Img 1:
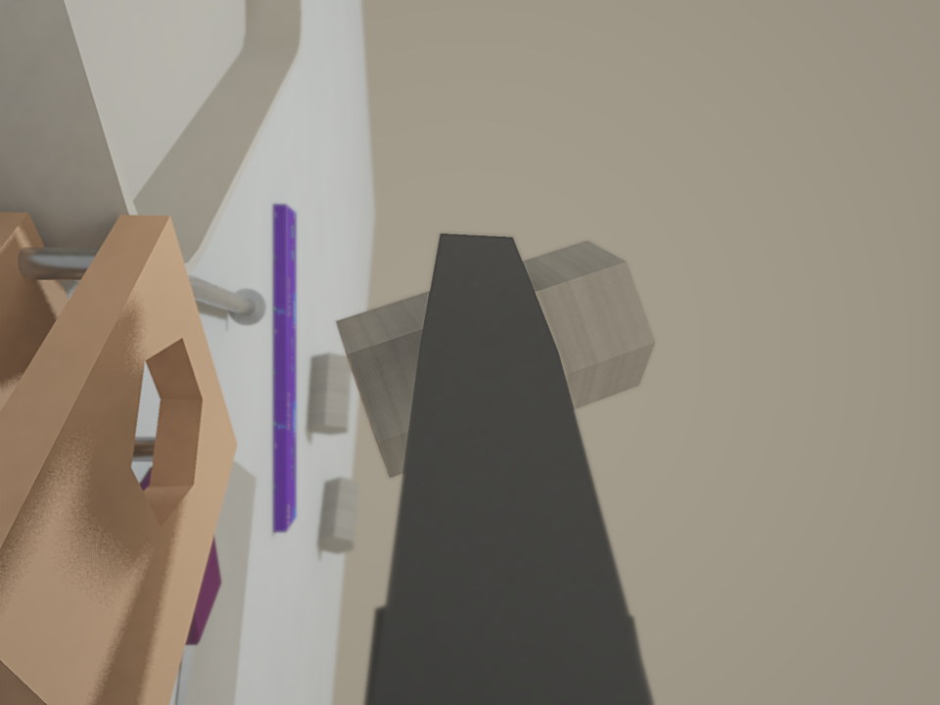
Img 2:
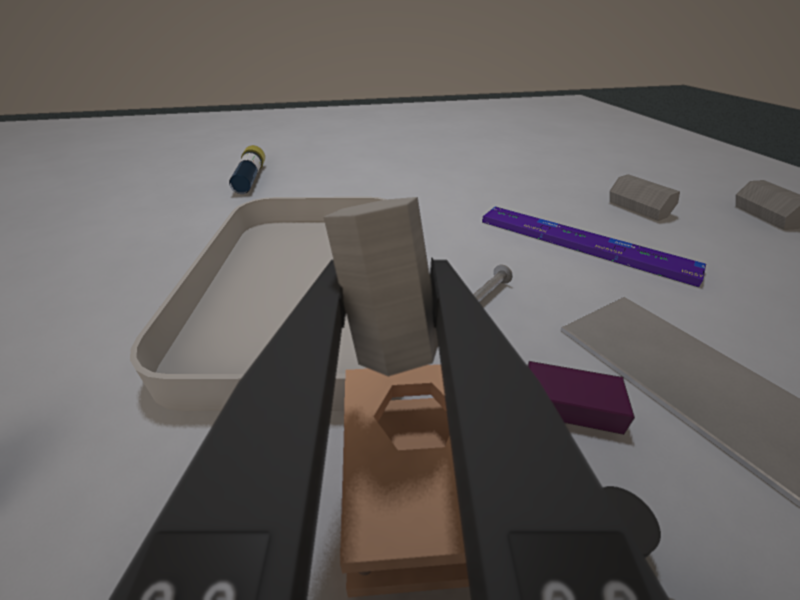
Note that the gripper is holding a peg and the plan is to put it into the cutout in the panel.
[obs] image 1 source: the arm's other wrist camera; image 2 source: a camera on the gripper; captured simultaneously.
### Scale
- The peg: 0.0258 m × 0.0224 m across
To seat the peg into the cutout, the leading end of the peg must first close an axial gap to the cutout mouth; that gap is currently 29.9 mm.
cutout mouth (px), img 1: [172, 428]
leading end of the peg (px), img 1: [362, 399]
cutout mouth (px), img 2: [416, 413]
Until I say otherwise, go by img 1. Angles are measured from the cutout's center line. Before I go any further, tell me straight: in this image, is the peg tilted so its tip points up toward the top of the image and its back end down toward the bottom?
No
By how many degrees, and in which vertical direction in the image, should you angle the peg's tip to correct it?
20° up
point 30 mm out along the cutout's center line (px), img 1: [364, 429]
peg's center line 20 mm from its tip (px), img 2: [387, 290]
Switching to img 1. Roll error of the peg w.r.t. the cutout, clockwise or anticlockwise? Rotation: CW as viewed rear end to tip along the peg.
anticlockwise
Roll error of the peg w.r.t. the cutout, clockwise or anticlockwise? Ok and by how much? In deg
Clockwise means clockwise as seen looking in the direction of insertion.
12° anticlockwise
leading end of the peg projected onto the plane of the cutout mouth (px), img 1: [163, 398]
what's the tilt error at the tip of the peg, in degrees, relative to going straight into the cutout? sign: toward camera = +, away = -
+6°
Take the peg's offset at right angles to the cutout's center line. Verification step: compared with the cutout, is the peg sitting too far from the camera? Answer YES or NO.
NO
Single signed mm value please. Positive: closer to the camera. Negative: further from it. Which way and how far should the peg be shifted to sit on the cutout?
-3.9
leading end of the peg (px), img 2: [399, 352]
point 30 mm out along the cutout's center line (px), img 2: [420, 353]
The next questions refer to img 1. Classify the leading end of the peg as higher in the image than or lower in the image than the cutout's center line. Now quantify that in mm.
4.6 mm higher
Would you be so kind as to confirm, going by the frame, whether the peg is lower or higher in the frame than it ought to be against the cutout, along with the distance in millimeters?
Higher, 4.6 mm
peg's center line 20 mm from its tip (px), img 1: [481, 358]
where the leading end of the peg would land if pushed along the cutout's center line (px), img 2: [399, 412]
